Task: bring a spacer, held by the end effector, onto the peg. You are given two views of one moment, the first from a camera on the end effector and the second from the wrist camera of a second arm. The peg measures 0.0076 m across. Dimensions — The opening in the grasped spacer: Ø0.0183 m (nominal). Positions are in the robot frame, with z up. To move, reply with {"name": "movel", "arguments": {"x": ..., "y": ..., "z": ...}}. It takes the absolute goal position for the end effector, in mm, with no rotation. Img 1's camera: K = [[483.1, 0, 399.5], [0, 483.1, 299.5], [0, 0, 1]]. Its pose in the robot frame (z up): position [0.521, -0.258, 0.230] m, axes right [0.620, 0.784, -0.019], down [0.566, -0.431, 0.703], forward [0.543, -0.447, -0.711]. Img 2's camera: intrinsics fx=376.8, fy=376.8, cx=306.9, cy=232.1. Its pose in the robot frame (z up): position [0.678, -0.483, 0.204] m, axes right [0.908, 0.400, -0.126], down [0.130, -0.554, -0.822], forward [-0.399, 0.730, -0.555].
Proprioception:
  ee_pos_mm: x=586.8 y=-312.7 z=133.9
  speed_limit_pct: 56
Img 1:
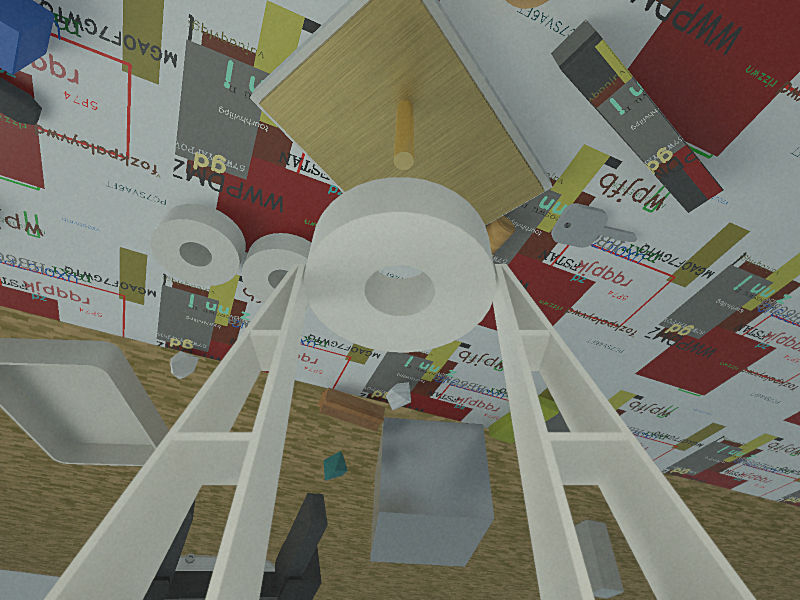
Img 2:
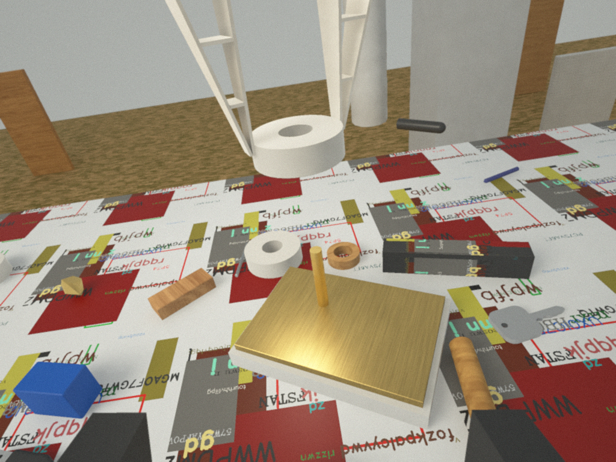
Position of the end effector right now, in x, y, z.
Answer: x=586.8 y=-312.7 z=133.9

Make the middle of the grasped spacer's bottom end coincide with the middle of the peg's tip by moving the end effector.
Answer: {"name": "movel", "arguments": {"x": 589.9, "y": -315.1, "z": 73.8}}
